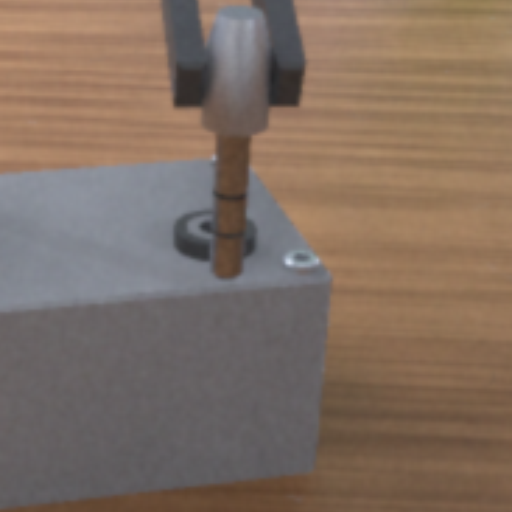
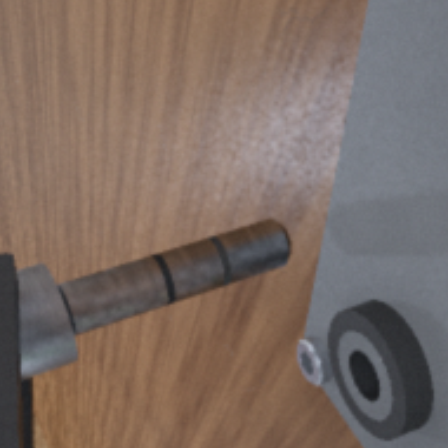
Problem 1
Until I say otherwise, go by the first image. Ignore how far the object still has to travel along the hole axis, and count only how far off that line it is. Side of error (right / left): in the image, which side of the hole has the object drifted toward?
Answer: Right

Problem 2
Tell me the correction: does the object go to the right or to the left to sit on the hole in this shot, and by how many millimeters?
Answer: To the left, 2 millimeters

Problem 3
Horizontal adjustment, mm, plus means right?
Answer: -2 mm

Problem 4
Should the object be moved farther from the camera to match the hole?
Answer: Yes

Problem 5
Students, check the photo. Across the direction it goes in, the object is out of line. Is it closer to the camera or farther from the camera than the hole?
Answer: Closer
